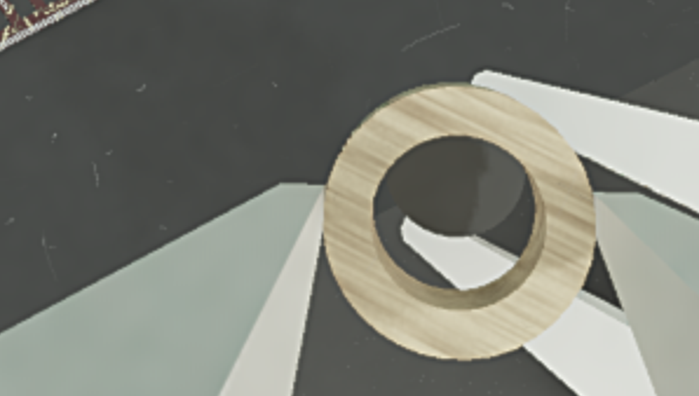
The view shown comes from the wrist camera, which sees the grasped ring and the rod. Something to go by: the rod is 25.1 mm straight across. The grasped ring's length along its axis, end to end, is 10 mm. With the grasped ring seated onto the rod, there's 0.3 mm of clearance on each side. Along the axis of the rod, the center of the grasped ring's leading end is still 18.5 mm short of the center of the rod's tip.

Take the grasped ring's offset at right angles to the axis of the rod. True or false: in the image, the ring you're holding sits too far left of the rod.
True
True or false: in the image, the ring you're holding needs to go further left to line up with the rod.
False
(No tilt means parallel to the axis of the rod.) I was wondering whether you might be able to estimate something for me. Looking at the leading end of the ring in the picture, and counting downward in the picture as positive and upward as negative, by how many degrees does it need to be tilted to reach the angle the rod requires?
+5°
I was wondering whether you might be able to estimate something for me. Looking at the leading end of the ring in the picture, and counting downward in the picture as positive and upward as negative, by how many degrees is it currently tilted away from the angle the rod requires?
-5°
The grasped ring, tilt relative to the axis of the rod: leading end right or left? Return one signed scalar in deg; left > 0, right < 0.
2
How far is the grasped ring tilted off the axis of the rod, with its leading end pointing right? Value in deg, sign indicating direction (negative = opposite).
-2
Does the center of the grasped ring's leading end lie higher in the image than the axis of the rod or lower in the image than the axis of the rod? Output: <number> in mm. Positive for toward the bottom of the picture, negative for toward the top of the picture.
5.1
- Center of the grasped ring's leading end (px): [453, 208]
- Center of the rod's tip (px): [454, 166]
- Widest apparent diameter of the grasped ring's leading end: 255 px
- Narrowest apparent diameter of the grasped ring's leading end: 248 px
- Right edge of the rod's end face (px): [525, 167]
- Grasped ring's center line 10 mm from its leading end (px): [457, 222]
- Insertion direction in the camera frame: [0.11, 0.11, 0.99]
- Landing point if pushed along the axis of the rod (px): [451, 195]
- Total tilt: 5 degrees
